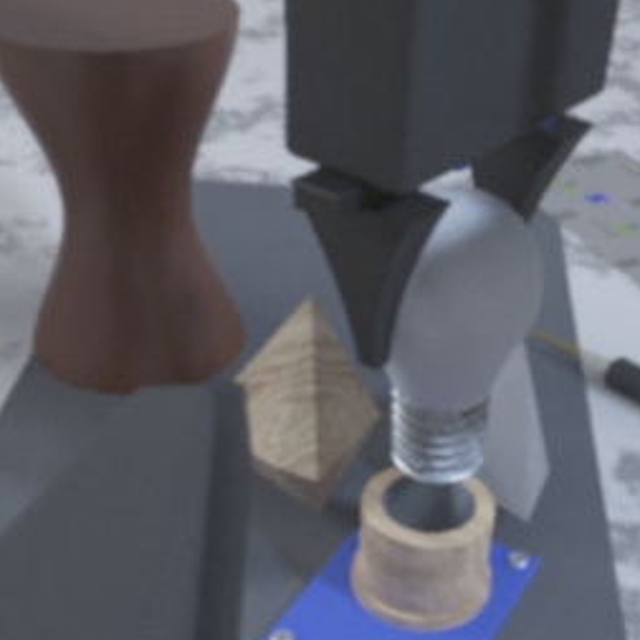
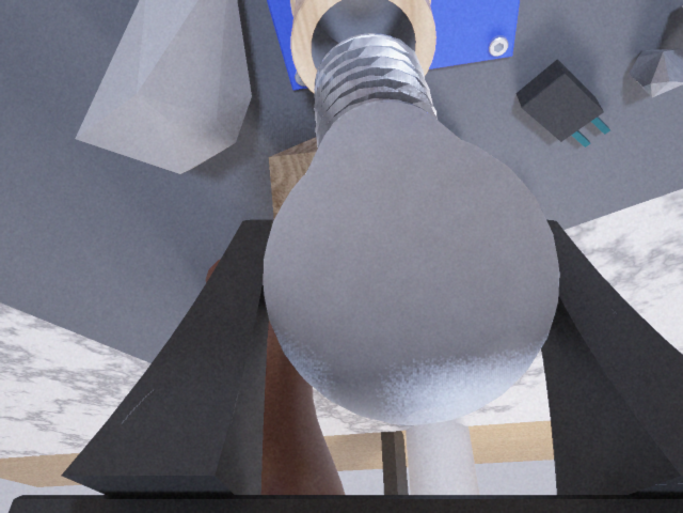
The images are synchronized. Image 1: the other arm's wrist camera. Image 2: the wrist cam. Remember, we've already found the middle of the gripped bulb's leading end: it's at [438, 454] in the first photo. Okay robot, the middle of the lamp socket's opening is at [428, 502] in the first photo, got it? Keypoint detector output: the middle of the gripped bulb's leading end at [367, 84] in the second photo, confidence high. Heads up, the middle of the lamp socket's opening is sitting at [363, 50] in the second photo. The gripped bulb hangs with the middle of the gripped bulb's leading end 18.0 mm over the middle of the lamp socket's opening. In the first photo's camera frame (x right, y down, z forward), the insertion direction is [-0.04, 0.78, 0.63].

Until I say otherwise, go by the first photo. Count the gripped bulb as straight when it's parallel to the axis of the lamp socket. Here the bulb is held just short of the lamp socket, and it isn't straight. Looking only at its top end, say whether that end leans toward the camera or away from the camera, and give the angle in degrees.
Toward the camera, 4°

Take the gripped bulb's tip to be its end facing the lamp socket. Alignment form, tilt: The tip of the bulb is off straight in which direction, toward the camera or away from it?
The tip is off straight by 4° away from the camera.

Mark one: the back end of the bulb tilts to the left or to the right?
left

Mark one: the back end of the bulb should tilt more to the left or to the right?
right

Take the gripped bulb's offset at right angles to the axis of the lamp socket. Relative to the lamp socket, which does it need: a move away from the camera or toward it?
away

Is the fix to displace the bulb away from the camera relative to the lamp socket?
Yes
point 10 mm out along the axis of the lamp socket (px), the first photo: [431, 474]
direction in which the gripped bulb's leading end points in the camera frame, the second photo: [-0.08, -0.80, 0.60]
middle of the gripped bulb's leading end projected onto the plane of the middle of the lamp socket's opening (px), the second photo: [364, 44]
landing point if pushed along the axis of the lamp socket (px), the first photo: [432, 505]

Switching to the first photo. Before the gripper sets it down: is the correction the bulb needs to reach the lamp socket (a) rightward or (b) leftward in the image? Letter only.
b

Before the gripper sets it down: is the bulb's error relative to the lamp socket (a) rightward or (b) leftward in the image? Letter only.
a
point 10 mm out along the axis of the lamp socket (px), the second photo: [364, 71]
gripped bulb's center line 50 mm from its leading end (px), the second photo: [400, 252]
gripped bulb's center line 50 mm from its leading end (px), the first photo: [446, 299]

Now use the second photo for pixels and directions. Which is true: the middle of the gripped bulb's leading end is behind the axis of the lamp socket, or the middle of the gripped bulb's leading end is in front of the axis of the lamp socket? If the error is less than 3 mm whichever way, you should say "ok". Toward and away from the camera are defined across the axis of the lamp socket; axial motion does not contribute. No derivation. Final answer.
ok

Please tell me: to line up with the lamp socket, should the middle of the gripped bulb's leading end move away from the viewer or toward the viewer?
away
